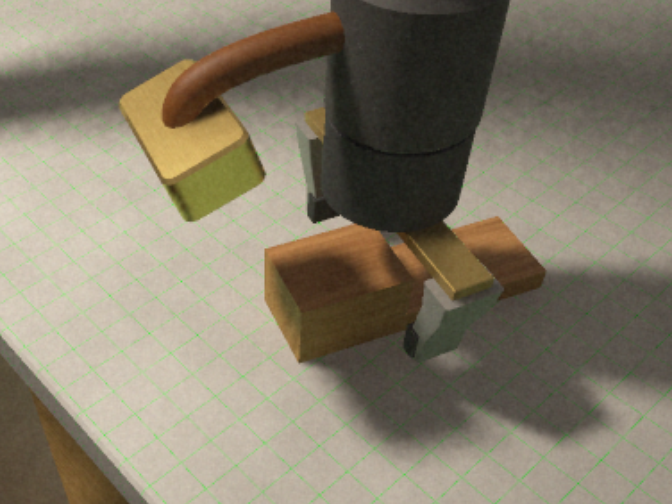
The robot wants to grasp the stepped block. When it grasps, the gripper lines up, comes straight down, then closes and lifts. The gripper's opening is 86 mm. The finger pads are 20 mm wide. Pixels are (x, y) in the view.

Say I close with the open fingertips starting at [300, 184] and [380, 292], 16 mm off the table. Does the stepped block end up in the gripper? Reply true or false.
false
